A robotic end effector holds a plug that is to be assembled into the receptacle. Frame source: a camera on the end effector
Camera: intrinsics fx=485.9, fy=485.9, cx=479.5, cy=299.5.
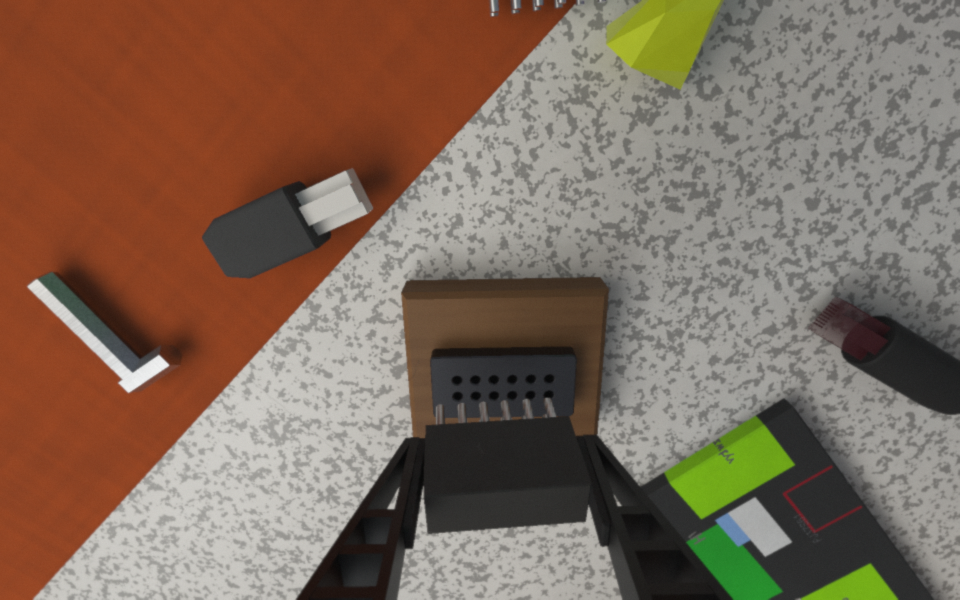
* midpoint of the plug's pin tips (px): [494, 412]
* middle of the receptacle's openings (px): [503, 388]
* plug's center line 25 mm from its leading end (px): [506, 501]
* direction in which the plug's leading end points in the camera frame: [-0.07, -0.49, 0.87]
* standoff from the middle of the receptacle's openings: 18 mm
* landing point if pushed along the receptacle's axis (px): [492, 375]
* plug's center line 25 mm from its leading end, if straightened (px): [497, 486]
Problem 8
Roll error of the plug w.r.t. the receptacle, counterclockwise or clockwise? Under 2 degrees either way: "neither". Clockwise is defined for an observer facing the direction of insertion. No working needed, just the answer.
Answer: neither
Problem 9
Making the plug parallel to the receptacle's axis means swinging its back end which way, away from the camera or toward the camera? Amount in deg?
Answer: toward, 9 degrees
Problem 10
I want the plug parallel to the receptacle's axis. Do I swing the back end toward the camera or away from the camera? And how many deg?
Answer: toward, 9 degrees
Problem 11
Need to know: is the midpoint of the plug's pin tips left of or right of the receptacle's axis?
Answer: left
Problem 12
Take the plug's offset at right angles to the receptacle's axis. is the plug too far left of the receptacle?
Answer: yes
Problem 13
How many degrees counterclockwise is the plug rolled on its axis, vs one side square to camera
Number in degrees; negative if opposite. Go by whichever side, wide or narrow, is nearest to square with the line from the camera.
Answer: -6
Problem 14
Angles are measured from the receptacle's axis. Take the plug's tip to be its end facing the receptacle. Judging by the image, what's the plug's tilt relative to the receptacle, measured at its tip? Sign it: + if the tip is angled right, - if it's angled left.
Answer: -4°
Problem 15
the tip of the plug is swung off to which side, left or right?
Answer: left
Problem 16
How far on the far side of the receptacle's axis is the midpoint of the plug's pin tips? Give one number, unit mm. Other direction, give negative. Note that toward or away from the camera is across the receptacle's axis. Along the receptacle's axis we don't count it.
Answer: -4
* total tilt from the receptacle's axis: 10 degrees
